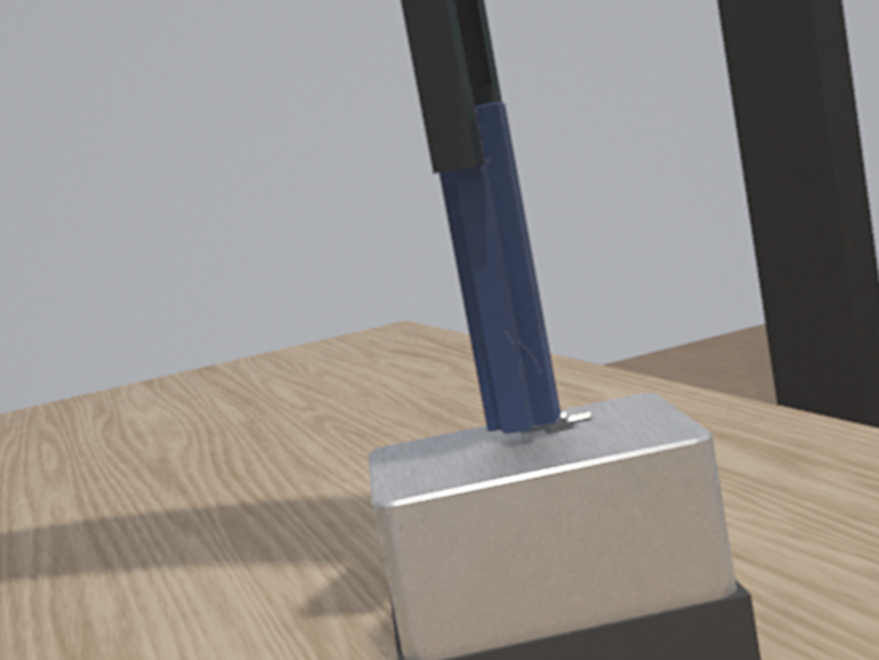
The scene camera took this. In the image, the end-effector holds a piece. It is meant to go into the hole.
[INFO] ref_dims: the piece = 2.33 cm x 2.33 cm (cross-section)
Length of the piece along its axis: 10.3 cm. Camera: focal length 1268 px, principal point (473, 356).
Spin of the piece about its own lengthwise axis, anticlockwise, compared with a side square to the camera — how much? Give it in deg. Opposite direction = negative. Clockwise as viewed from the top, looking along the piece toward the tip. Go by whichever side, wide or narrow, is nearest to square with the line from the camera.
-16
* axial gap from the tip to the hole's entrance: 0.39 cm

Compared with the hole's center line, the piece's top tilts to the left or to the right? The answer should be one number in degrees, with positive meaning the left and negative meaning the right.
0
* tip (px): (524, 425)
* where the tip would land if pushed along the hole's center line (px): (527, 436)
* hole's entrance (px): (556, 423)

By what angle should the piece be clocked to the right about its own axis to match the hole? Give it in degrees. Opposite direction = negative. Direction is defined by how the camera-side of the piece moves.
22
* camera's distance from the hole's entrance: 42.6 cm
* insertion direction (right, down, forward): [0.18, 0.97, 0.16]

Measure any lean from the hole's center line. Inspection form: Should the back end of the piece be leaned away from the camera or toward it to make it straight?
The back end should be leaned 2° toward the camera.

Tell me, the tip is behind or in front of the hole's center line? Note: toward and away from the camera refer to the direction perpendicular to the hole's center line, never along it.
in front

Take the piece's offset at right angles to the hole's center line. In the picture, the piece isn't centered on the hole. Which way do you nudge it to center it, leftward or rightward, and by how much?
Rightward, 10.5 mm
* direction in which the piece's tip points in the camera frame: [0.18, 0.98, 0.12]
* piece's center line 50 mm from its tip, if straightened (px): (497, 274)
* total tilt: 2 degrees
